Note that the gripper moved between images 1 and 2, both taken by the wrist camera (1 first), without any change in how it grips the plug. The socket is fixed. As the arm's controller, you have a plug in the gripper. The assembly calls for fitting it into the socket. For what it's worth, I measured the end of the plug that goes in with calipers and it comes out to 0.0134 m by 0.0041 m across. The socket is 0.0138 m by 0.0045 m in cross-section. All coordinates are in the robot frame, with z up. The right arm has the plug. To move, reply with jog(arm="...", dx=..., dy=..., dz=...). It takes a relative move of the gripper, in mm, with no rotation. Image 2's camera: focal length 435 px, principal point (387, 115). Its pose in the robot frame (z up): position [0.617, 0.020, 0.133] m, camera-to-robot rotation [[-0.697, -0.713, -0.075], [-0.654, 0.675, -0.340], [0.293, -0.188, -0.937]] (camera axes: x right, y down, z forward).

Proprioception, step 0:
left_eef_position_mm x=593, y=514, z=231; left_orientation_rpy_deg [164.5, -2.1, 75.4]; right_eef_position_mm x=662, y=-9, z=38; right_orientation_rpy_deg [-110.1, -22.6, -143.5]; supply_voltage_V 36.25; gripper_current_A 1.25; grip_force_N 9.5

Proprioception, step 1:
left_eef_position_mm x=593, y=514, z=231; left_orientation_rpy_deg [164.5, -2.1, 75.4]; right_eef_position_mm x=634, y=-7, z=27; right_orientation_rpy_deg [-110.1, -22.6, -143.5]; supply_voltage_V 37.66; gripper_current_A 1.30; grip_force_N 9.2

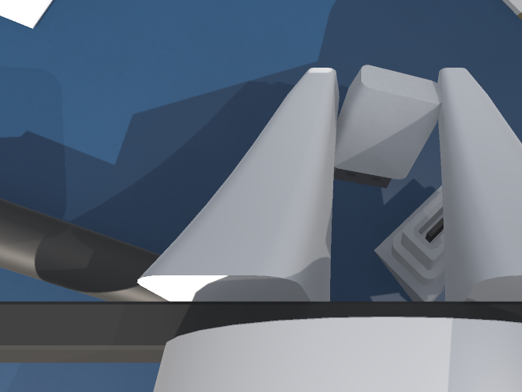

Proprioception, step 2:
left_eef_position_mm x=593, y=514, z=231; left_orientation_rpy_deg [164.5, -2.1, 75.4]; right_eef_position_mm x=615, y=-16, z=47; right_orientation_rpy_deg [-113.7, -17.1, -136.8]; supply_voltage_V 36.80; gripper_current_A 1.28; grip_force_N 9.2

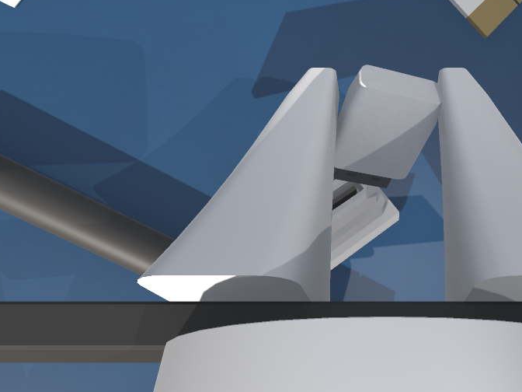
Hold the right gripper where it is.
jog(arm="right", dx=0, dy=0, dz=0)

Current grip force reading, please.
9.2 N

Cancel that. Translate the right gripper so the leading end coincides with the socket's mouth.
jog(arm="right", dx=-1, dy=5, dz=-15)
